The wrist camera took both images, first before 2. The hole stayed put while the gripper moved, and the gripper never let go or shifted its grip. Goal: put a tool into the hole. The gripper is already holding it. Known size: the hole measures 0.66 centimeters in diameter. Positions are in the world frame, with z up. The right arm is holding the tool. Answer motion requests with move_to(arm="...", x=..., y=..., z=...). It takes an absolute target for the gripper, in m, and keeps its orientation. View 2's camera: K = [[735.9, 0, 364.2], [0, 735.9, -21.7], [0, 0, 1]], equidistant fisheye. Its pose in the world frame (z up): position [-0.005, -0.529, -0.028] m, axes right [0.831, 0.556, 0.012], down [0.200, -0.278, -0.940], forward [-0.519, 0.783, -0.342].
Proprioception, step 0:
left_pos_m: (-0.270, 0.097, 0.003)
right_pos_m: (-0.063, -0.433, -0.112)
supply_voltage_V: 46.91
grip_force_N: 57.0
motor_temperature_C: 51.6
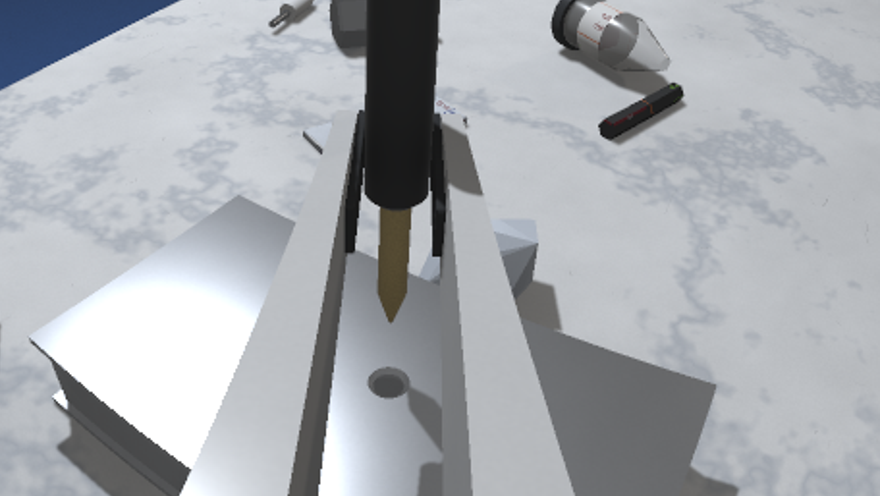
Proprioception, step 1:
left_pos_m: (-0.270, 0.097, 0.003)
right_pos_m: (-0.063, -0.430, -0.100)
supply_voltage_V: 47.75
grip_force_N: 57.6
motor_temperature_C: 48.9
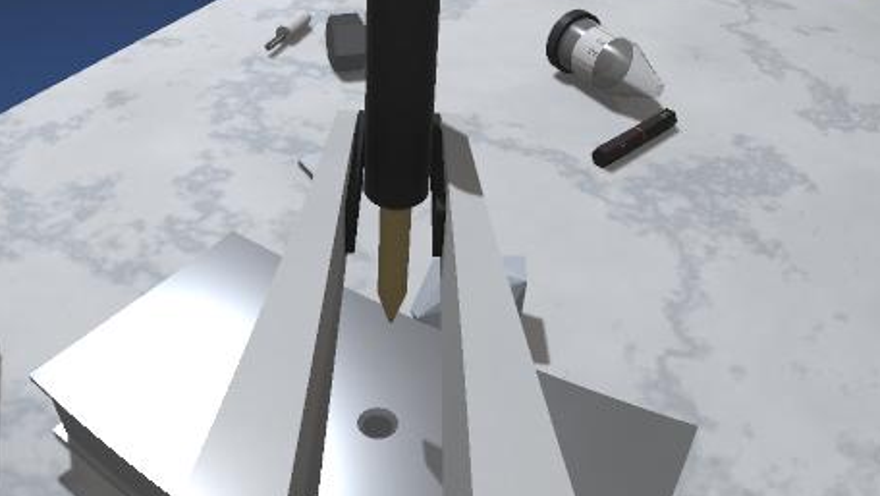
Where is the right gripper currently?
(-0.063, -0.430, -0.100)

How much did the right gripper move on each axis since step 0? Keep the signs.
(0.000, 0.003, 0.012)
